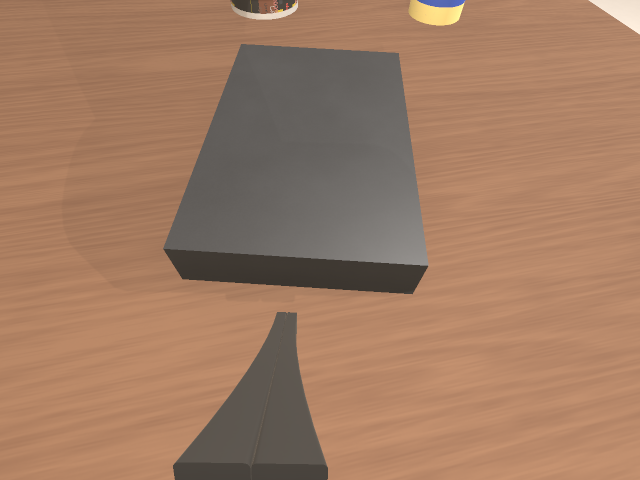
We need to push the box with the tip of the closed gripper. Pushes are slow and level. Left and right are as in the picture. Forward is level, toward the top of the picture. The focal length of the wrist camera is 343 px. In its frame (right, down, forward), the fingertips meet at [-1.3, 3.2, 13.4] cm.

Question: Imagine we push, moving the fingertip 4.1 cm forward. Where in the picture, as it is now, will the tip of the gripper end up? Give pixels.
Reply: [292, 236]

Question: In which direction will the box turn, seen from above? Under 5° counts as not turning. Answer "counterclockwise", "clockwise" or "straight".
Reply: straight
